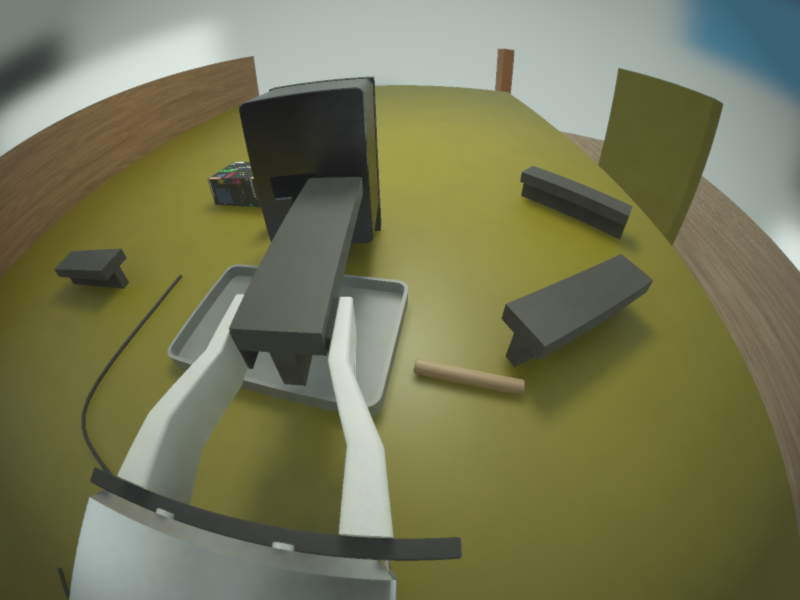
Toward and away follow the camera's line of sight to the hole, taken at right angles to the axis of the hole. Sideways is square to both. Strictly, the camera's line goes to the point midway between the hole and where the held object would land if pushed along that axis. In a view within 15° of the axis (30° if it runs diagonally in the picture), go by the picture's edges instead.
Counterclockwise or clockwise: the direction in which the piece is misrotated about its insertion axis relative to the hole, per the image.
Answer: clockwise

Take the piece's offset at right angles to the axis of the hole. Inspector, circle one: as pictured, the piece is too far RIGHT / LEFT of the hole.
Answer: Right

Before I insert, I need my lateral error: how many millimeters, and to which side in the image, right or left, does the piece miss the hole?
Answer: 22 mm, right

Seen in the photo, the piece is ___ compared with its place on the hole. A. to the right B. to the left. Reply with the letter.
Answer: A

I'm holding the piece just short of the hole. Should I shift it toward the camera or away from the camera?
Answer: I should shift it away from the camera.

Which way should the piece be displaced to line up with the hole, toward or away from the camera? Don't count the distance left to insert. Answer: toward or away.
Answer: away
